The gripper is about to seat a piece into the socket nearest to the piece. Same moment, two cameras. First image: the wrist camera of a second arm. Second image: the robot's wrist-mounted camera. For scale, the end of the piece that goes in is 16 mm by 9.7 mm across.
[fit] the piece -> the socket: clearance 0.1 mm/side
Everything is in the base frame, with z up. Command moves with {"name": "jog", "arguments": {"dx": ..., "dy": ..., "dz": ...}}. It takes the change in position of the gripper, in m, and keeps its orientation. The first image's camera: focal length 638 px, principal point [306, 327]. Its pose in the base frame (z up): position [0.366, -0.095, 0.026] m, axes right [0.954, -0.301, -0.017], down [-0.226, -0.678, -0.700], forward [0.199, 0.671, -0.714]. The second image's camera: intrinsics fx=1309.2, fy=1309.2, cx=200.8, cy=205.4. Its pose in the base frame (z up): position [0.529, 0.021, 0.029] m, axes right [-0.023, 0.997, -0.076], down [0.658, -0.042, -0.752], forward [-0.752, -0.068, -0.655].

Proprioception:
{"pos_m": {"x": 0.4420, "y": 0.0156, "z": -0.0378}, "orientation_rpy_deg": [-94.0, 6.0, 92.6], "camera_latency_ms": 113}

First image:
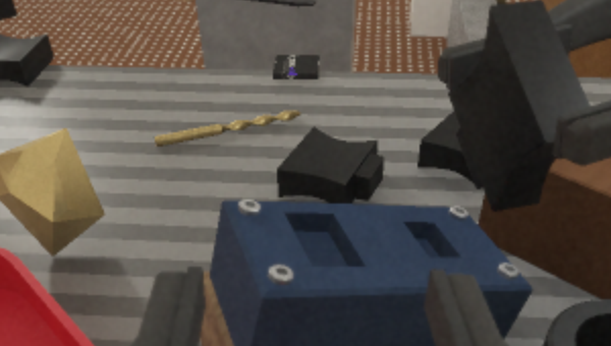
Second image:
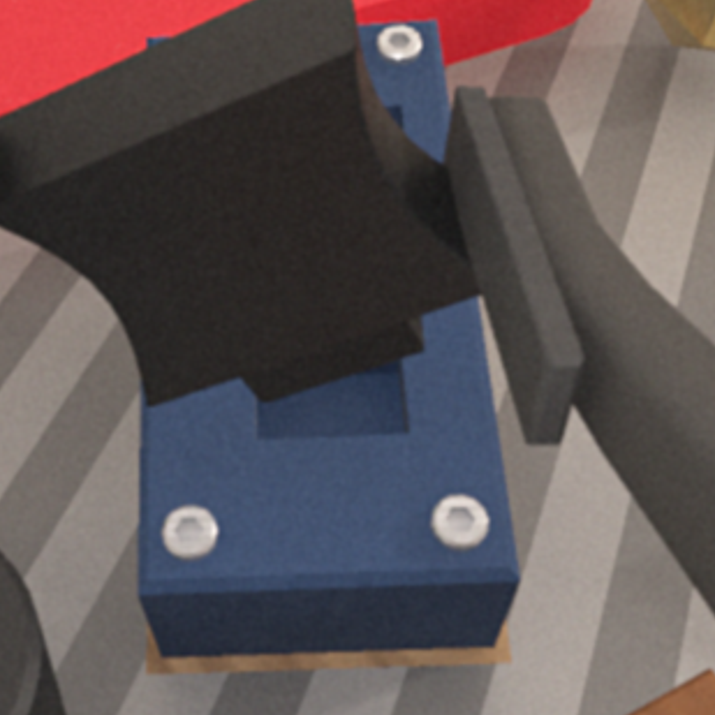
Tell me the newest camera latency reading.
113 ms
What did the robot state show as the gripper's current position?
{"x": 0.4420, "y": 0.0156, "z": -0.0378}
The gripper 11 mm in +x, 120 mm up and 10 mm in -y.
{"name": "jog", "arguments": {"dx": 0.0110, "dy": -0.0100, "dz": 0.1200}}
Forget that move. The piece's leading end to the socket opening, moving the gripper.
{"name": "jog", "arguments": {"dx": -0.0115, "dy": -0.0009, "dz": -0.0209}}
